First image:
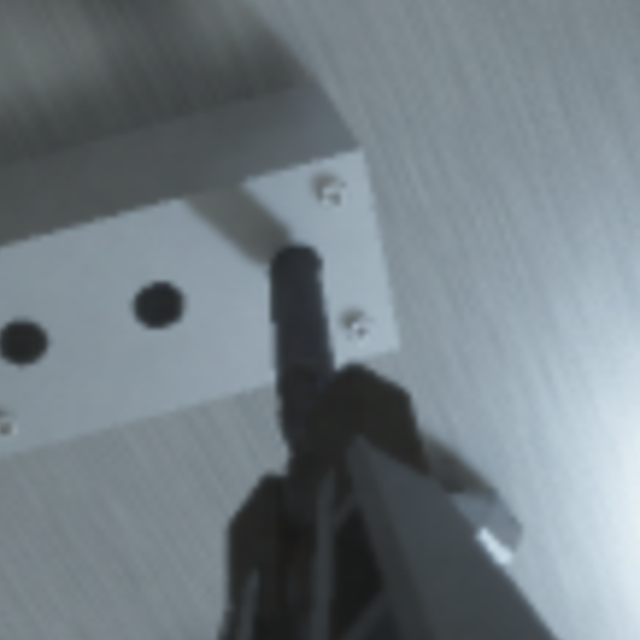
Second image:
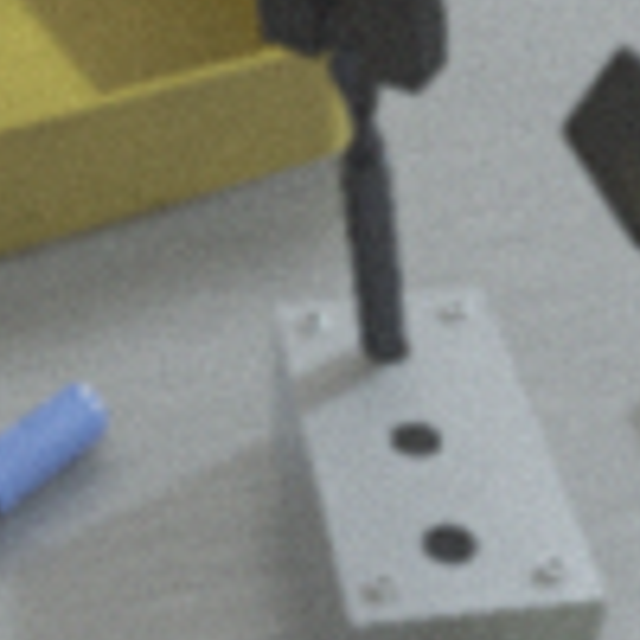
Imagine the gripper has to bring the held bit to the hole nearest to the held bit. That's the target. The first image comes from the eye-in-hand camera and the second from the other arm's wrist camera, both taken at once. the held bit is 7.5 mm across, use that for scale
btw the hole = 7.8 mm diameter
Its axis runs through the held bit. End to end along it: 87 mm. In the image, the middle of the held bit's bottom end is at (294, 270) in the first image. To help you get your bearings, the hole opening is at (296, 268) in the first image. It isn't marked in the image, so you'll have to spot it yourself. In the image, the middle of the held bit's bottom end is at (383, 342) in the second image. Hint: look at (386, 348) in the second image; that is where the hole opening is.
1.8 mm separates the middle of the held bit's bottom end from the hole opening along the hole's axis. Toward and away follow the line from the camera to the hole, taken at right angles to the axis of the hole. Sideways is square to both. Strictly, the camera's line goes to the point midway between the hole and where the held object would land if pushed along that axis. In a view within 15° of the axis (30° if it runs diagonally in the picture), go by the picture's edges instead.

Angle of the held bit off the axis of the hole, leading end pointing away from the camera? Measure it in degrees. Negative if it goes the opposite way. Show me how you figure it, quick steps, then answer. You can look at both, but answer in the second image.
Leading end at (383, 342)
50 mm back along its center line: (357, 96)
If it were straight, that would be at (403, 60)
The difference has a component of 32.2 px closer to the camera
At about 3.88 px/mm, that's 32.2 / 3.88 = 8.3 mm
Its rear end leans asin(8.3 / 50) = 10° that way, so its leading end points farther from the camera
So: 10
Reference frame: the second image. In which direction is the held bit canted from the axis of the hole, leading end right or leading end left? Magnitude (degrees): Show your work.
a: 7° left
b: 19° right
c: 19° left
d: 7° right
Leading end at (383, 342)
50 mm back along its center line: (357, 96)
If it were straight, that would be at (403, 60)
The difference has a component of 42.4 px left
At about 7.5 px/mm, that's 42.4 / 7.5 = 5.7 mm
Its rear end leans asin(5.7 / 50) = 7° that way, so its leading end points right
So: d
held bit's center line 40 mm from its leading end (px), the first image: (307, 392)
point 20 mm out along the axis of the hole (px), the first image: (327, 337)
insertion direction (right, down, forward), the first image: [-0.14, -0.44, 0.89]
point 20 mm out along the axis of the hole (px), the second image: (394, 244)
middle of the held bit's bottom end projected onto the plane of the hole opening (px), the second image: (383, 351)
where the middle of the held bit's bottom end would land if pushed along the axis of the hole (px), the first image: (291, 265)
